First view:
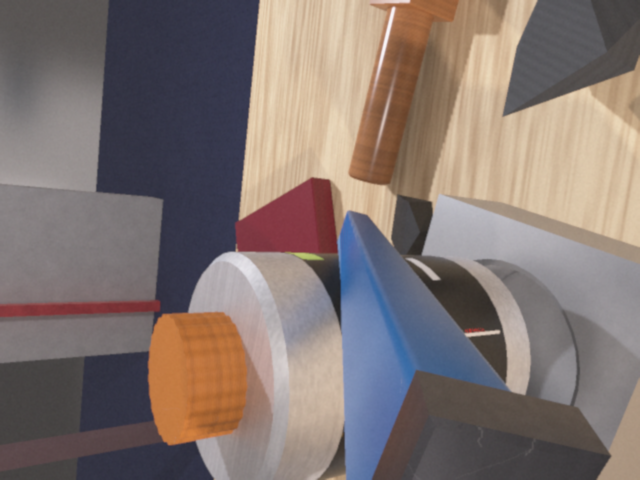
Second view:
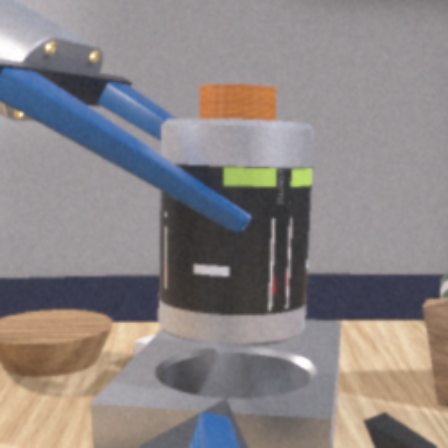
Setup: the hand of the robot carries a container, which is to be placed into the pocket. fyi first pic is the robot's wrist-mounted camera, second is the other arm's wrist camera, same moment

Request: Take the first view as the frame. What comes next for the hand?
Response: Tilt the container's tail end 2 degrees towards the camera, pivoting on its leading end. Move the container 3.8 mm down in the image and 3.5 mm away from the camera. Then push it straight in.
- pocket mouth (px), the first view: (486, 354)
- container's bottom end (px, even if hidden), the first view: (456, 345)
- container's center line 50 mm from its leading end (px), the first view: (313, 361)
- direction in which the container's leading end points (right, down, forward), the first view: [0.83, 0.02, 0.55]
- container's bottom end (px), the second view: (231, 328)
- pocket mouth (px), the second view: (235, 370)
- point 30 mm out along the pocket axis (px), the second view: (235, 291)
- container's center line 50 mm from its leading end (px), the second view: (235, 189)
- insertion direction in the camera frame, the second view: [0.01, 0.95, 0.30]
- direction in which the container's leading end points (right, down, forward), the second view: [-0.02, 0.96, 0.29]
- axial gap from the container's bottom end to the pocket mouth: 17.3 mm
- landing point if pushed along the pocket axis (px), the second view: (231, 374)
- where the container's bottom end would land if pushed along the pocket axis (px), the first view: (493, 341)

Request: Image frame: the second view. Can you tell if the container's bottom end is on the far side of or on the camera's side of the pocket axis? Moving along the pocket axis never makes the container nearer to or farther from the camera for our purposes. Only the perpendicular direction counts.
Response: camera's side

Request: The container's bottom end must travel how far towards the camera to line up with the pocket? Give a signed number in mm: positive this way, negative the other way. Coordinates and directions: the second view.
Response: -4.9
